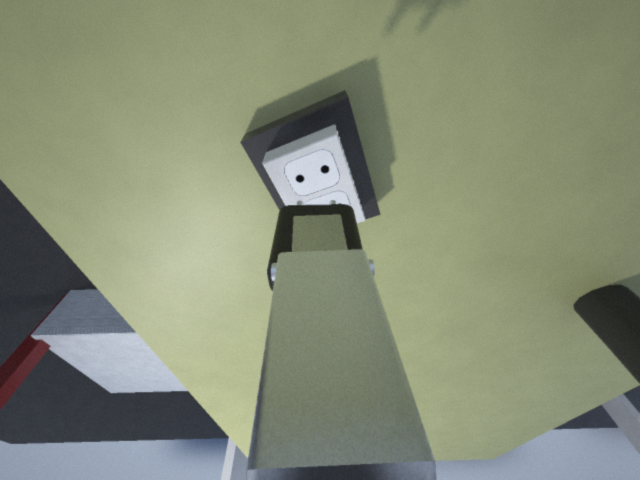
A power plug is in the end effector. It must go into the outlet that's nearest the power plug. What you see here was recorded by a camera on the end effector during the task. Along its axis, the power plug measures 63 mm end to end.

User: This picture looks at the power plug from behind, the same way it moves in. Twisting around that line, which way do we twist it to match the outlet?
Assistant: Counterclockwise.

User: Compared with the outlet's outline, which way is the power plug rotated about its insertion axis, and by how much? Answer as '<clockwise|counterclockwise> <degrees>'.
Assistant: clockwise 20

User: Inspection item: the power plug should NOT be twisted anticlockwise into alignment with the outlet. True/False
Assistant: False

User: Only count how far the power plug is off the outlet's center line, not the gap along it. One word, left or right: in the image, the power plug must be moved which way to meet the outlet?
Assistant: left
